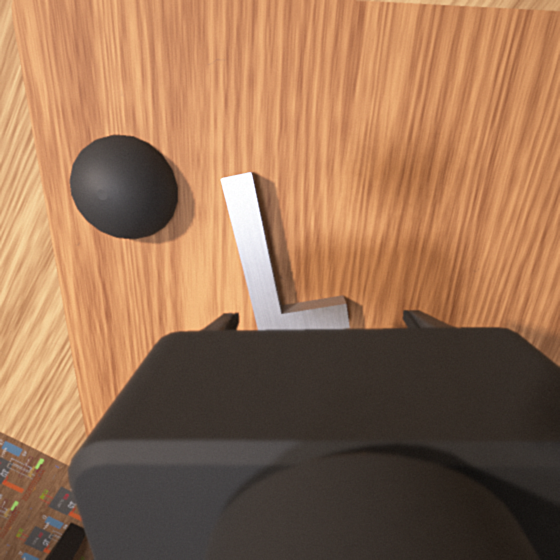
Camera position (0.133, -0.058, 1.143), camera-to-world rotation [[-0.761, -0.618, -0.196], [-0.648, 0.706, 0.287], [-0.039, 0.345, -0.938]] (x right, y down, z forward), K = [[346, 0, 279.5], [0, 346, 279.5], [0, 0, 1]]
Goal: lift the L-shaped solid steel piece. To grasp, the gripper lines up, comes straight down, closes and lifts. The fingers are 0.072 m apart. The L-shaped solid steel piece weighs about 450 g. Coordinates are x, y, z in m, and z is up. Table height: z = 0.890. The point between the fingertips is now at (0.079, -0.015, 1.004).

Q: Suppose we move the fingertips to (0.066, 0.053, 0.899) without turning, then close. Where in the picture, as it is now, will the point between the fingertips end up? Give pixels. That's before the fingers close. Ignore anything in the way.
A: (264, 325)

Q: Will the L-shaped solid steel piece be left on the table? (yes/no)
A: yes
